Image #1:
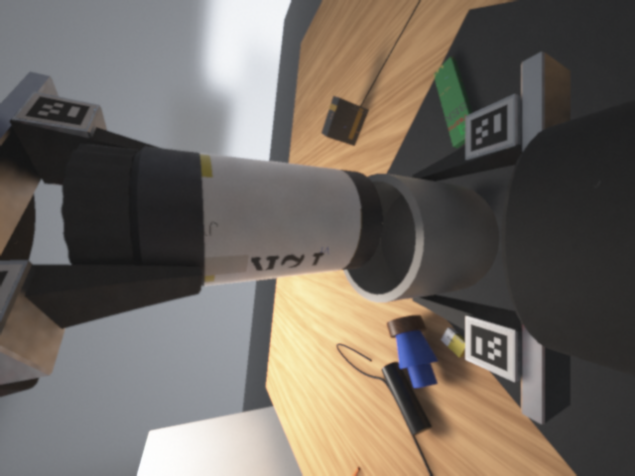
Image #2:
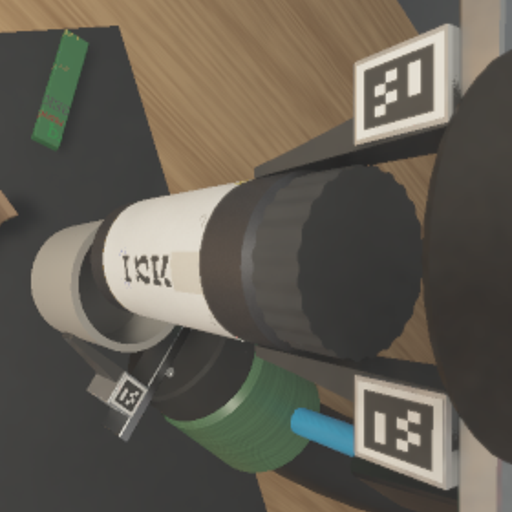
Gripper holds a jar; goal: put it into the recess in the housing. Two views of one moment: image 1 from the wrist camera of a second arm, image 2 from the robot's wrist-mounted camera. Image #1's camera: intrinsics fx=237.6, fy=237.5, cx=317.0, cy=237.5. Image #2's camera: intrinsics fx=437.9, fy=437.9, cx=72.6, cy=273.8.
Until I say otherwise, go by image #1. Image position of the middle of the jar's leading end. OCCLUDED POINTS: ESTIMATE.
(352, 220)

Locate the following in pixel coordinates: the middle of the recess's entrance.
(370, 238)

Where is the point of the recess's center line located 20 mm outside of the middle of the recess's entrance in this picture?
(334, 238)

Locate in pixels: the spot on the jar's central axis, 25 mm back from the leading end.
(306, 220)

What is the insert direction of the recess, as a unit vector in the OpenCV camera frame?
[0.89, 0.00, 0.45]

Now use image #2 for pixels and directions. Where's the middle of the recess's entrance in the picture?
(133, 283)

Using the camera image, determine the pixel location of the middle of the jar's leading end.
(138, 257)

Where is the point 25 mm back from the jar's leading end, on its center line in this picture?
(174, 258)

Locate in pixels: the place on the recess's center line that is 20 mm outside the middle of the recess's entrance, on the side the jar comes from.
(160, 285)

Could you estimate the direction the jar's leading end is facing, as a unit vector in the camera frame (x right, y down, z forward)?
[-0.40, -0.05, 0.91]

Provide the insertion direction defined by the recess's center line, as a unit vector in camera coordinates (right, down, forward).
[-0.41, -0.01, 0.91]

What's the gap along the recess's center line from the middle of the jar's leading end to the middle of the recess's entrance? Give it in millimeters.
5.2 mm

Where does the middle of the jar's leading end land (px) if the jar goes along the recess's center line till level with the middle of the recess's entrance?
(131, 258)

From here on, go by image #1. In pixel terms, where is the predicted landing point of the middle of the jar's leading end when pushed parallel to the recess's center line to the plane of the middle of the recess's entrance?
(360, 221)

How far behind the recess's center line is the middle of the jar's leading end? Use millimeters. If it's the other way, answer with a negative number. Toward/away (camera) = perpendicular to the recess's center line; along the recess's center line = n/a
+7.7

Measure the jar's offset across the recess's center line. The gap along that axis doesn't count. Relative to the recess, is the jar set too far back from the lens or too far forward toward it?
Too far back from the lens, 7.7 mm.

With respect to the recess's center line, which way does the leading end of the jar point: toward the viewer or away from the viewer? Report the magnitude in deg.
1 degree away

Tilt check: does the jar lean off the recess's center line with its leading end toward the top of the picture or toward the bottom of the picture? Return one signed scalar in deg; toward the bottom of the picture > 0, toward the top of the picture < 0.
-2

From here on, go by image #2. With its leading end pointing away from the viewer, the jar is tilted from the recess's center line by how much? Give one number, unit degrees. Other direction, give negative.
0

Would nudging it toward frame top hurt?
Yes

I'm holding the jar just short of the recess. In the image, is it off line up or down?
up
